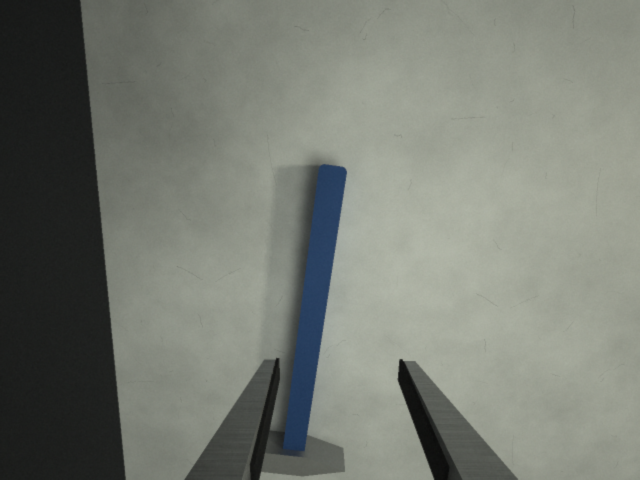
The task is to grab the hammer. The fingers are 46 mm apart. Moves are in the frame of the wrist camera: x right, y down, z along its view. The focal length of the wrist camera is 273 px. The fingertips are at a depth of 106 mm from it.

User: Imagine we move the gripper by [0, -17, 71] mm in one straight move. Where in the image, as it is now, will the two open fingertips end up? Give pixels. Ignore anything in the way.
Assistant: [296, 290] and [367, 291]

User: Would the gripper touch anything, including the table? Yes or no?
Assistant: No

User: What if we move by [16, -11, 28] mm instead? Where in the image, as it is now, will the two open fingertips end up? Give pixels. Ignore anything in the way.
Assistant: [321, 319] and [414, 320]

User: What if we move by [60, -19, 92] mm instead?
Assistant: [380, 281] and [444, 282]
